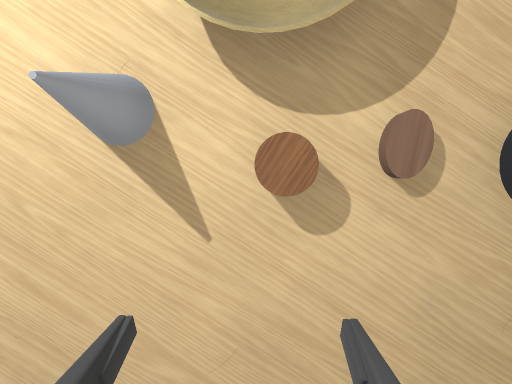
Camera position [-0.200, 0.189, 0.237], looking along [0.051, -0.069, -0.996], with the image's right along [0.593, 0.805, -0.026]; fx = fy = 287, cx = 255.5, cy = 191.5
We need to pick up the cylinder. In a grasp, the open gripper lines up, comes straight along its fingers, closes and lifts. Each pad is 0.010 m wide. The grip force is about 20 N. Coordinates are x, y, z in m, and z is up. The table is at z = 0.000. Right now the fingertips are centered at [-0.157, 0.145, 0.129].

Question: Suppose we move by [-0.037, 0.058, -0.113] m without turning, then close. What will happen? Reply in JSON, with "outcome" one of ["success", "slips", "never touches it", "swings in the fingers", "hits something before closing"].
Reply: {"outcome": "success"}

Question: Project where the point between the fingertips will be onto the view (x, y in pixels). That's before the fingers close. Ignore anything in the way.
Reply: [281, 164]

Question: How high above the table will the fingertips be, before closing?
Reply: 0.016 m

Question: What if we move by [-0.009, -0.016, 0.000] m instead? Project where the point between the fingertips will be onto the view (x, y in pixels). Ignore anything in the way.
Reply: [190, 329]

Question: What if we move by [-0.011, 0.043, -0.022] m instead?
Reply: [302, 227]
